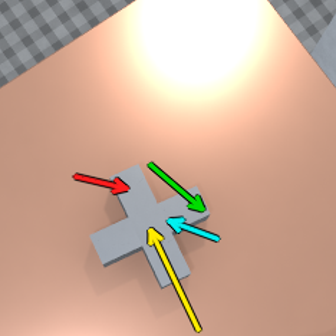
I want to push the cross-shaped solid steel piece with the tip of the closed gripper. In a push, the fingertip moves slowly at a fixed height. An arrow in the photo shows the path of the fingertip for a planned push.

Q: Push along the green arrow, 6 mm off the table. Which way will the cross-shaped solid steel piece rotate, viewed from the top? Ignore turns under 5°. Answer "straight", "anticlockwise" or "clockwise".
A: clockwise
